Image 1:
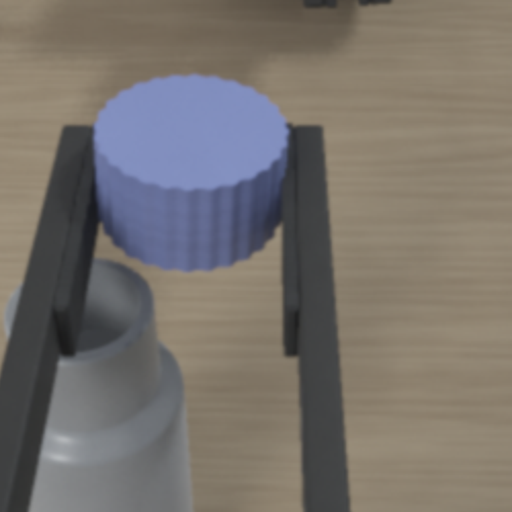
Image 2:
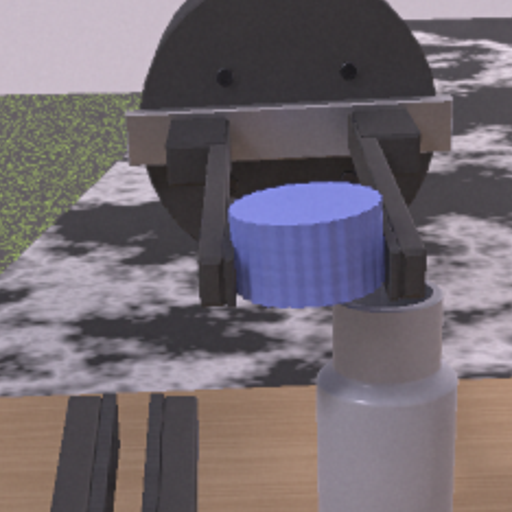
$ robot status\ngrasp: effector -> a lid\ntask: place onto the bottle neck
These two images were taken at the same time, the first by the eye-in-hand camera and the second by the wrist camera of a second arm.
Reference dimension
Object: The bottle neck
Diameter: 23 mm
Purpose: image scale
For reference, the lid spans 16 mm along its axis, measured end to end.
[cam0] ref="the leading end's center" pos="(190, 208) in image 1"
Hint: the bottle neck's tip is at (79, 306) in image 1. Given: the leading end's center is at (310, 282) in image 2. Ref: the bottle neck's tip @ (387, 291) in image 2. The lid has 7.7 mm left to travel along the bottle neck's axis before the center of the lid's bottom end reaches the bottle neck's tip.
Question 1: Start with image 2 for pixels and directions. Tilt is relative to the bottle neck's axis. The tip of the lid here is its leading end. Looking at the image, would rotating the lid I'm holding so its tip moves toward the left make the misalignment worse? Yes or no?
No
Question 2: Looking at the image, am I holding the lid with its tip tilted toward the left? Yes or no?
No
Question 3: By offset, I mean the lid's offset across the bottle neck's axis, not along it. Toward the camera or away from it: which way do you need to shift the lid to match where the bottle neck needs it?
Away
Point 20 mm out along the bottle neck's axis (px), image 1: (64, 207)
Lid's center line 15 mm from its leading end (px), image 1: (191, 133)
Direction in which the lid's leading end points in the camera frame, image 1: [-0.05, 0.79, 0.62]
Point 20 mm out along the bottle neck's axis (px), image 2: (388, 197)
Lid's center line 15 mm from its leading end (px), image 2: (304, 207)
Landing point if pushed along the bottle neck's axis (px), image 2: (310, 319)
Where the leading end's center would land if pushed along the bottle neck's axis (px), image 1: (192, 244)
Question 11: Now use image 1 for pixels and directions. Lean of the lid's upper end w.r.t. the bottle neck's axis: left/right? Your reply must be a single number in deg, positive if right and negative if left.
3
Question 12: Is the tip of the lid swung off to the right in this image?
No.
